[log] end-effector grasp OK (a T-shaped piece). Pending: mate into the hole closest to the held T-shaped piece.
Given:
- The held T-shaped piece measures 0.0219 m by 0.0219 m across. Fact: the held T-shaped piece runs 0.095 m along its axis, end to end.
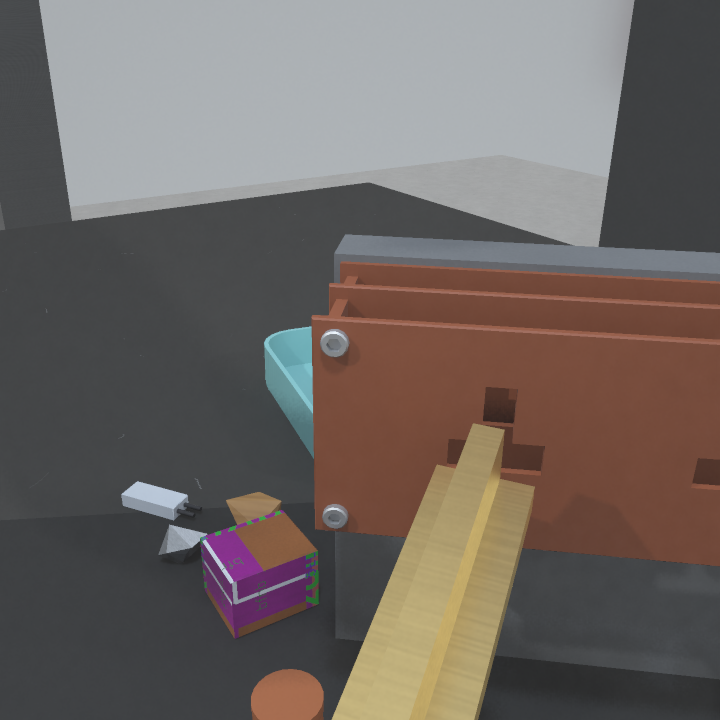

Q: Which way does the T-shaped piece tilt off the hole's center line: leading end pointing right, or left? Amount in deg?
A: 14° right
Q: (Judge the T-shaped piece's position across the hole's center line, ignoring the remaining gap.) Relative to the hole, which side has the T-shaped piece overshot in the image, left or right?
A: Left
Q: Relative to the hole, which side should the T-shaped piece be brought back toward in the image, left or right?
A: Right
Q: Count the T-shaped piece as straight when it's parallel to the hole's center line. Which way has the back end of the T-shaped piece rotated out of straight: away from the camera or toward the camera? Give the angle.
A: Away from the camera, 11°
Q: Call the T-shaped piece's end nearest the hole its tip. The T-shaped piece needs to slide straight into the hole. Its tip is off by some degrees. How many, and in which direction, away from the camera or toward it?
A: 11 degrees, toward the camera.
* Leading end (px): (485, 464)
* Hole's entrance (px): (497, 431)
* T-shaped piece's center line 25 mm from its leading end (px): (456, 551)
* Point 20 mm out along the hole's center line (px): (500, 478)
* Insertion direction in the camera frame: [0.13, -0.42, 0.90]
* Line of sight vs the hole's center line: 30°
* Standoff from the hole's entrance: 14.2 mm
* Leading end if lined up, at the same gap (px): (499, 463)
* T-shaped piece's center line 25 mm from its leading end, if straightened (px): (487, 535)
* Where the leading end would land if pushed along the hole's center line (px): (485, 431)
